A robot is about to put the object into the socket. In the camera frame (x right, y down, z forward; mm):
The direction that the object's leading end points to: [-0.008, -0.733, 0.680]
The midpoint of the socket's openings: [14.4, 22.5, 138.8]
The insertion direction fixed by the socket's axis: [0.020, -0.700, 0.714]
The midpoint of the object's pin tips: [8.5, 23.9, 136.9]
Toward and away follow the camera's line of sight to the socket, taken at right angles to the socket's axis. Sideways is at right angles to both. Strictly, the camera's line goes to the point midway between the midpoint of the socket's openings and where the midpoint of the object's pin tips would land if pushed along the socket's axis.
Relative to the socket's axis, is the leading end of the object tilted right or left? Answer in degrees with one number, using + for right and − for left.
-1

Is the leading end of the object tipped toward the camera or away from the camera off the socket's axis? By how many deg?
toward, 3°

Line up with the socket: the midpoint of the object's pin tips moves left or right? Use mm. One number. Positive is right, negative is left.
5.8

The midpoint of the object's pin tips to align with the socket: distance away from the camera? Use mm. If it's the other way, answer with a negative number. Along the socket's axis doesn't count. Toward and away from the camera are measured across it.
0.8
